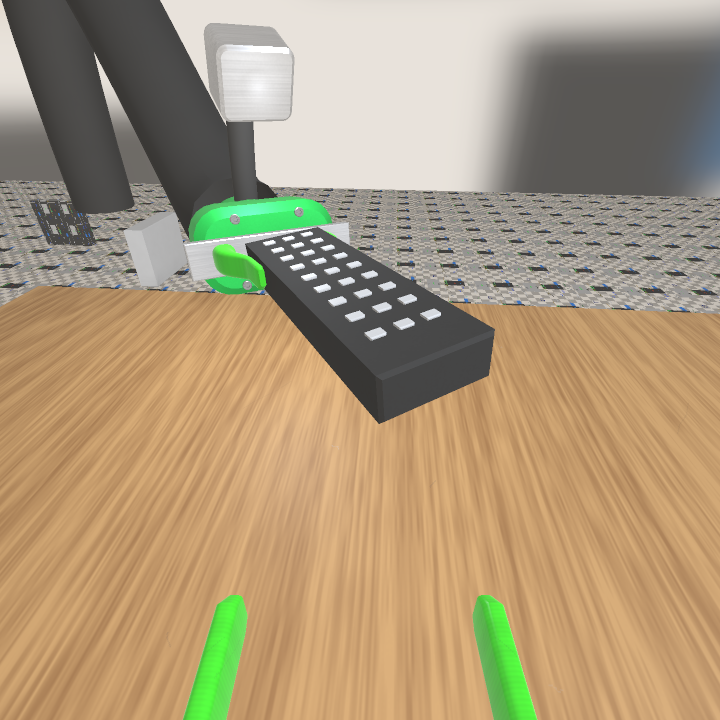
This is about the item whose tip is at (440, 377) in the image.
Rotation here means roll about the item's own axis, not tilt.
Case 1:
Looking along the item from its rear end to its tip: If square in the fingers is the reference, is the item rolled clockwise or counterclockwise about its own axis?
clockwise
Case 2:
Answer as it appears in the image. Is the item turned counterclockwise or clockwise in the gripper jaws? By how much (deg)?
counterclockwise, 5°
